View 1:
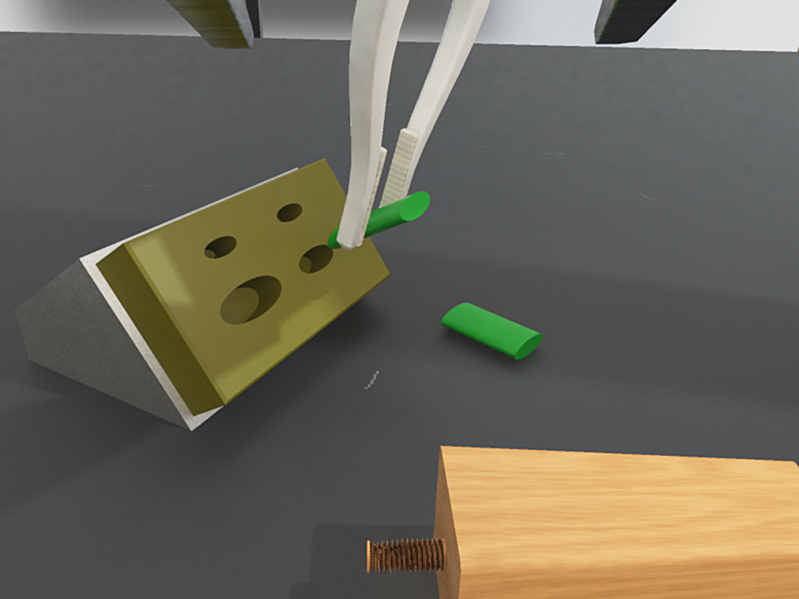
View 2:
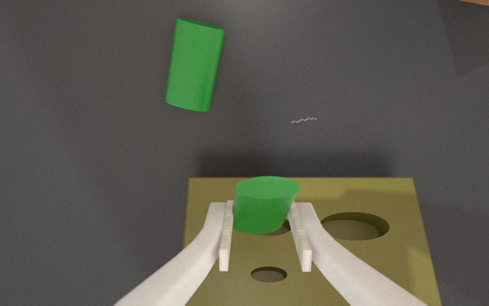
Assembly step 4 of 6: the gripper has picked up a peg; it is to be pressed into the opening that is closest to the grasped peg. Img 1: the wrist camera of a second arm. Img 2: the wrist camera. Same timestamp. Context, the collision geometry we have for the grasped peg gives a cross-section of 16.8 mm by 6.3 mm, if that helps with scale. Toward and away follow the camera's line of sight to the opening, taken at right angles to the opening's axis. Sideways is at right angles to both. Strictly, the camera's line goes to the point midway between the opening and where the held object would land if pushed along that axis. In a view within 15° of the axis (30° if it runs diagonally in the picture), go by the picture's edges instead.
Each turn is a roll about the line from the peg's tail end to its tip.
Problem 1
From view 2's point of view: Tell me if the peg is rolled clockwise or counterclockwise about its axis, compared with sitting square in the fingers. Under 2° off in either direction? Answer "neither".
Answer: Counterclockwise
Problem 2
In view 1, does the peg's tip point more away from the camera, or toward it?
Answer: Away
